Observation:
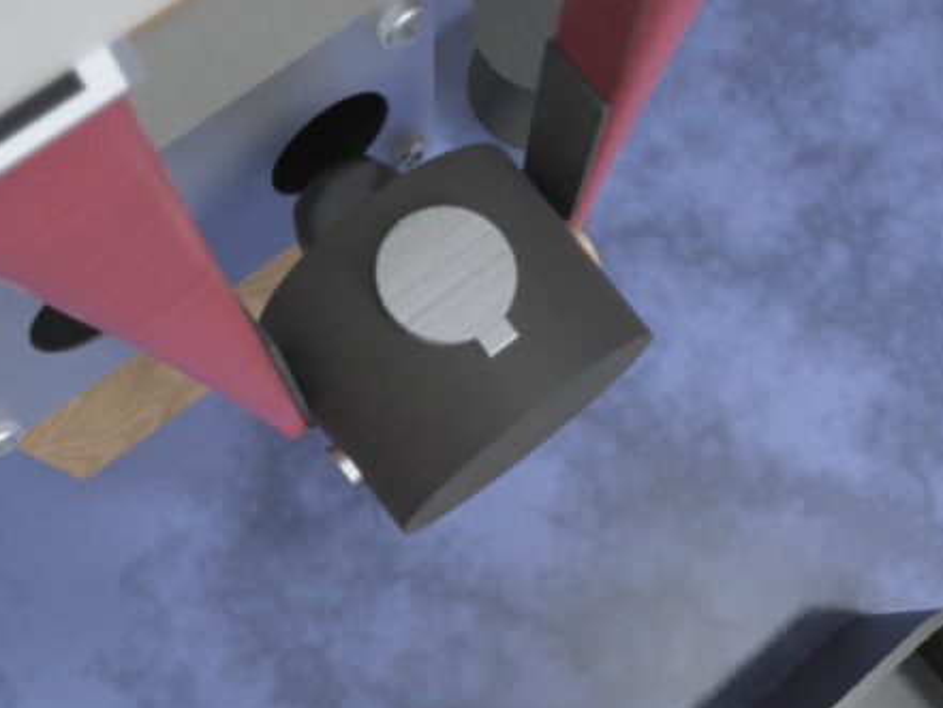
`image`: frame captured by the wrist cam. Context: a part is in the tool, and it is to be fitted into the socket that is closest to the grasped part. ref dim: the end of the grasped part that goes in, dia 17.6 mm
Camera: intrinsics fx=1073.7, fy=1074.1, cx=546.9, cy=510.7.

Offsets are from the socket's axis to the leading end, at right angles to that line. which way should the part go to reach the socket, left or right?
right
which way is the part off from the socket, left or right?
left
